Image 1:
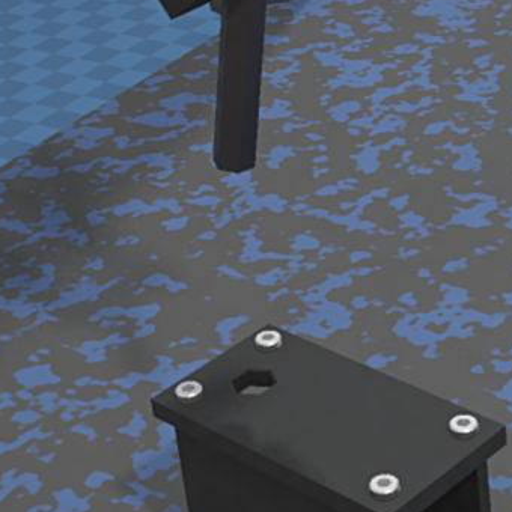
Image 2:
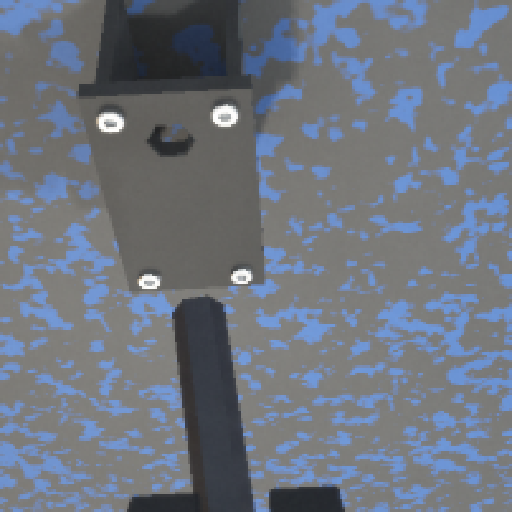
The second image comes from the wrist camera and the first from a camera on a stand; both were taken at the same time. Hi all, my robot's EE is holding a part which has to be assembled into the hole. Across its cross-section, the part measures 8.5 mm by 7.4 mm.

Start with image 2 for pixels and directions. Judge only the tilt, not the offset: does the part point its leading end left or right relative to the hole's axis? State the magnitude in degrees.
8° left

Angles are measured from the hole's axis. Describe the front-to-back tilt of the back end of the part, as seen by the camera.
Leaning away from the camera

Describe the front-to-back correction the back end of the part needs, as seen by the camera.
Leaning toward the camera

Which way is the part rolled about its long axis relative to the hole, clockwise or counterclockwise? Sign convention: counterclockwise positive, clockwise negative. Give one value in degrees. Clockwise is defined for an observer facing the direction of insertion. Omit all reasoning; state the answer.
0

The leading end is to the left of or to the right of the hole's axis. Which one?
right

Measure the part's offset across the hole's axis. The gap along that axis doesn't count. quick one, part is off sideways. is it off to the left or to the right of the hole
to the right

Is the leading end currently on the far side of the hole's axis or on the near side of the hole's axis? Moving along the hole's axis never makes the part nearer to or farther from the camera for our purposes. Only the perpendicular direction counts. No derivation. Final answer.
near side

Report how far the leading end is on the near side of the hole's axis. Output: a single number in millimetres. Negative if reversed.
5.2
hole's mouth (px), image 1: [253, 380]
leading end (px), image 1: [233, 163]
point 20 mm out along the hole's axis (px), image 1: [241, 294]
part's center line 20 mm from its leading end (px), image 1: [239, 69]
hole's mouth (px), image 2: [170, 141]
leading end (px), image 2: [197, 307]
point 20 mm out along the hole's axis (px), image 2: [167, 215]
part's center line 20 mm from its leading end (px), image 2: [213, 423]
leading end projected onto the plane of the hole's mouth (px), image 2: [200, 123]
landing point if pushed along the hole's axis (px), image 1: [260, 359]

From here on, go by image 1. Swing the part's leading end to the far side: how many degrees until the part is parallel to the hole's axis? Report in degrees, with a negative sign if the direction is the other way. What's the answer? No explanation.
-2

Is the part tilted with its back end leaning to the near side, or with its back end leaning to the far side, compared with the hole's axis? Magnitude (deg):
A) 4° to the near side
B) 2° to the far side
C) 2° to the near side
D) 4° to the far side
C
